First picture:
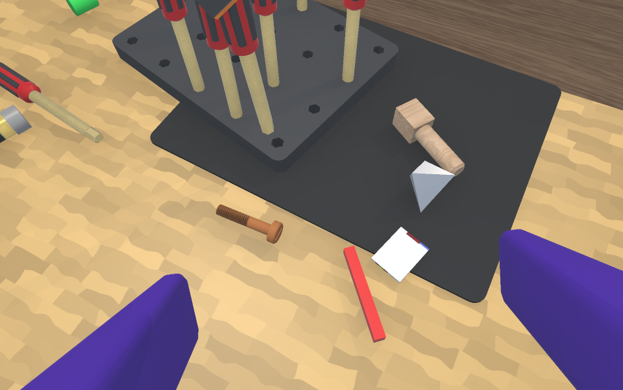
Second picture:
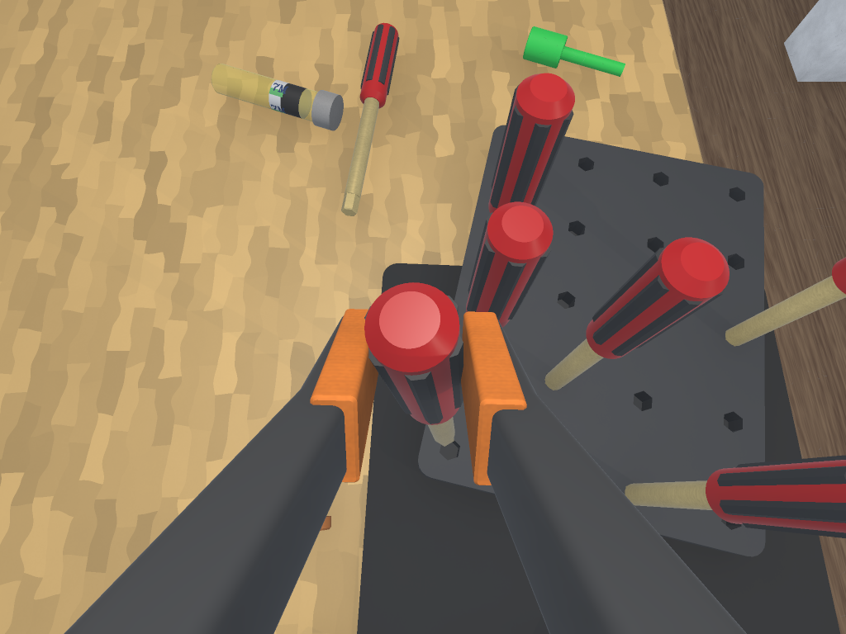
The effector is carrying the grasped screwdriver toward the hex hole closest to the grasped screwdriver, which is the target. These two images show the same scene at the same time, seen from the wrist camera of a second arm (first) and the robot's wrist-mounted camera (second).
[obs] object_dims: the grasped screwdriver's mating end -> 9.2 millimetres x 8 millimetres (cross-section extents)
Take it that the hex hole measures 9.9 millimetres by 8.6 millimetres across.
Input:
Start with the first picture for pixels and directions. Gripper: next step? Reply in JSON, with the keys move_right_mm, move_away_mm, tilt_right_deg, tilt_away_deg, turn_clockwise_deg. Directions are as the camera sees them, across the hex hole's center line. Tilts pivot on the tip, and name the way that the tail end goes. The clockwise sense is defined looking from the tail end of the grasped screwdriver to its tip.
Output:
{"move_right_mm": 5.3, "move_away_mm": 0.1, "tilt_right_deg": 4, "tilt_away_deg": 4, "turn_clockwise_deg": 12}
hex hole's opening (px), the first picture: (277, 142)
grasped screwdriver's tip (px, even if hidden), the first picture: (268, 129)
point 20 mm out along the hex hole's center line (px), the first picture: (275, 125)
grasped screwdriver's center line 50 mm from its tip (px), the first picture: (254, 82)
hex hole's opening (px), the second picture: (449, 449)
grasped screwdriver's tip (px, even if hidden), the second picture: (444, 435)
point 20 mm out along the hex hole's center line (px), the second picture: (452, 445)
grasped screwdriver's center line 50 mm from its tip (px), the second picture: (438, 415)
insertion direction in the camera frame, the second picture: [-0.01, 0.34, 0.94]
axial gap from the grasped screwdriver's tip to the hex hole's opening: 16.3 mm
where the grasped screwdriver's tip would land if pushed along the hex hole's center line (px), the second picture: (442, 439)
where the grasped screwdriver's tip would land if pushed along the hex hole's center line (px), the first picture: (270, 143)
